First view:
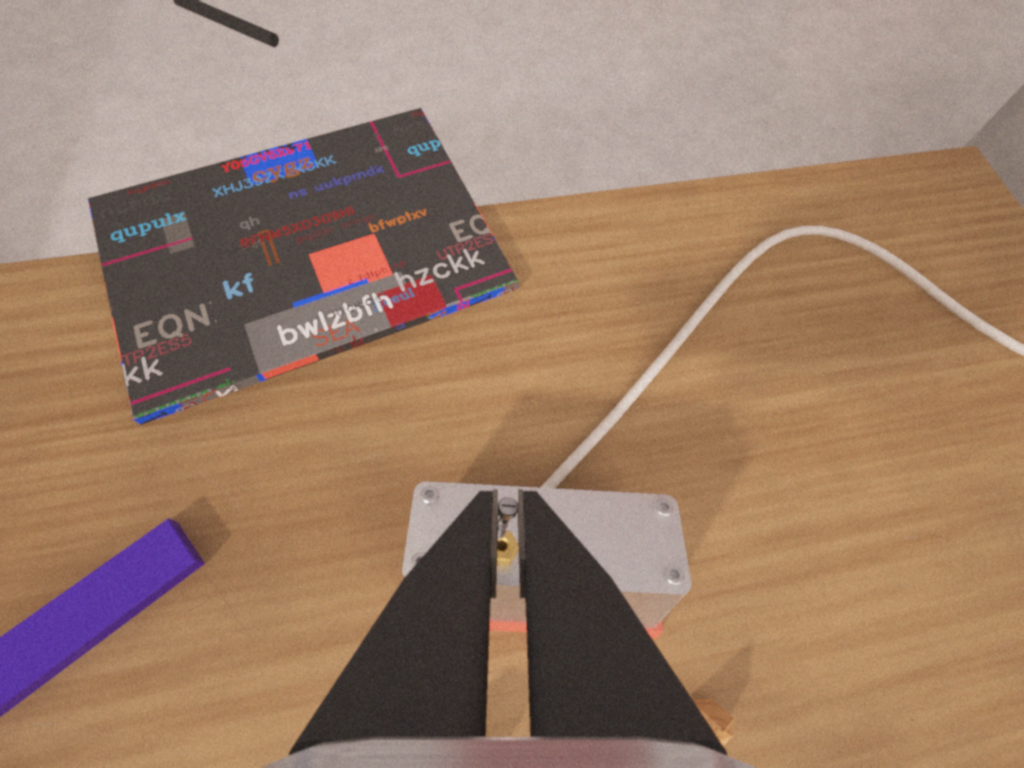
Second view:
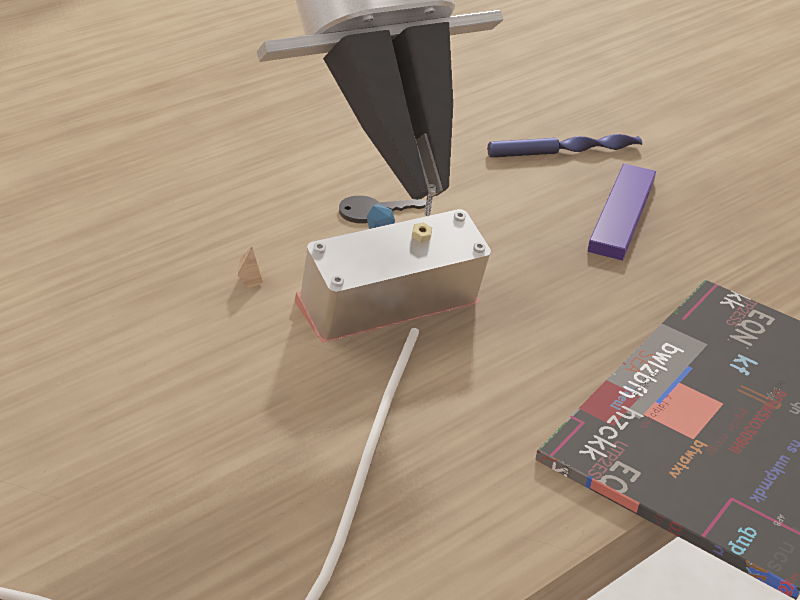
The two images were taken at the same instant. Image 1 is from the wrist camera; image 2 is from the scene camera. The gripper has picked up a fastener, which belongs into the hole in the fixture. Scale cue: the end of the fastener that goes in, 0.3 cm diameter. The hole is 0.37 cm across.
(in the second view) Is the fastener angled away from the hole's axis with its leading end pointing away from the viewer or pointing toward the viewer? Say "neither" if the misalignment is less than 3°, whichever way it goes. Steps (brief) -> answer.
If it were straight, the fastener would be seen about 46° from end-on
It's seen about 44° from end-on
Its rear end leans 46 - 44 = 2° toward the viewer, so its leading end points away from the viewer
Answer: neither

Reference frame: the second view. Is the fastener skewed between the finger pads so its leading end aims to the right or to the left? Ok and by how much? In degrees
Right, 8°

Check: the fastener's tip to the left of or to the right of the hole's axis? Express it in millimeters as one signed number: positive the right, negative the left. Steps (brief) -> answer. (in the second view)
Leading end at [427, 214], hole at [422, 229]
Gap along the axis ≈ 9.6 mm
Pushed straight in, it lands at [424, 227]
Its miss has a component of 0.9 px to the right
Scale that way ≈ 1.97 px/mm
Offset = 0.9 / 1.97 = 0.5 mm
Answer: 0.5

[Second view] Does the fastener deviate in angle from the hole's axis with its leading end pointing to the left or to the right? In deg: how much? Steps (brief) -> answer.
Leading end at [427, 214]
10 mm back along its center line: [429, 200]
If it were straight, that would be at [430, 200]
The difference has a component of 1.4 px to the left
At about 2.01 px/mm, that's 1.4 / 2.01 = 0.7 mm
Its rear end leans asin(0.7 / 10) = 4° that way, so its leading end points to the right
Answer: Right, 4°

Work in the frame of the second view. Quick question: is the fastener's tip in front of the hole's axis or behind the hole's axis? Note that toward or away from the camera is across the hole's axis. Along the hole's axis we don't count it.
Behind

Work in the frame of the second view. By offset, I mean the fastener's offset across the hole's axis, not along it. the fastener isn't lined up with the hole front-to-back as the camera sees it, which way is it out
back, away from the camera
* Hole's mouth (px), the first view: [502, 544]
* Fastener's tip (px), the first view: [499, 534]
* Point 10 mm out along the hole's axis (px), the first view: [503, 531]
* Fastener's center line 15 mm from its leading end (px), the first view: [506, 512]
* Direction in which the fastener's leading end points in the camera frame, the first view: [-0.14, 0.61, 0.78]
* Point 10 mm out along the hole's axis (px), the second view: [426, 215]
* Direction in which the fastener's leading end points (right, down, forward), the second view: [-0.08, 0.63, 0.77]
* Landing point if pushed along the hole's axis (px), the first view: [498, 546]
